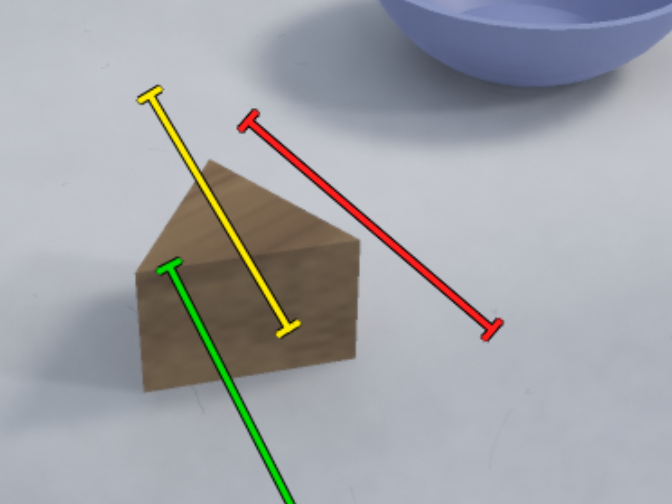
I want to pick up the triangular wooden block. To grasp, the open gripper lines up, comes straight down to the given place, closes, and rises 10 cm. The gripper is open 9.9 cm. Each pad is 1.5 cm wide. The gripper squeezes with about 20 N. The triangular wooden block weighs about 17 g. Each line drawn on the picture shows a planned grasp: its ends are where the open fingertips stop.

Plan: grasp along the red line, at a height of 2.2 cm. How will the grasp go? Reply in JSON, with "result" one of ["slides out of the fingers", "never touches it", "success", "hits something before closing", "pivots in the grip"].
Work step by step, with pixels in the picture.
Open fingertips: (248, 120) and (492, 329)
Way in: clear.
Between the pads: nothing. They close 0.5 cm to the side of it.
Answer: {"result": "never touches it"}
